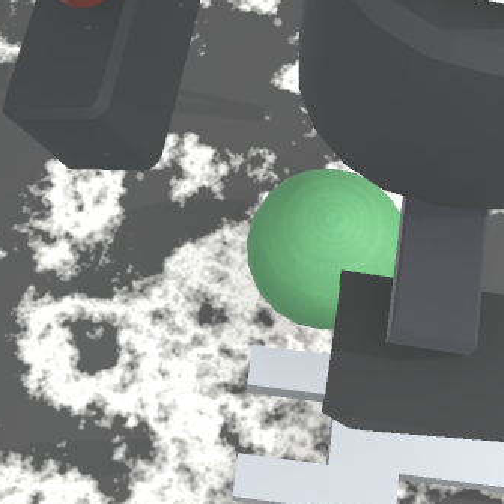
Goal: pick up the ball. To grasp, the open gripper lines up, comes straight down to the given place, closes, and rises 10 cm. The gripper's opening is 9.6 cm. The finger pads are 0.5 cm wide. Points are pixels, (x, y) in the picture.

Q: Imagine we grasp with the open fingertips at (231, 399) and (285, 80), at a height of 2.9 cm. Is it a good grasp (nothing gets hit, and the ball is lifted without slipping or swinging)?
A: No.
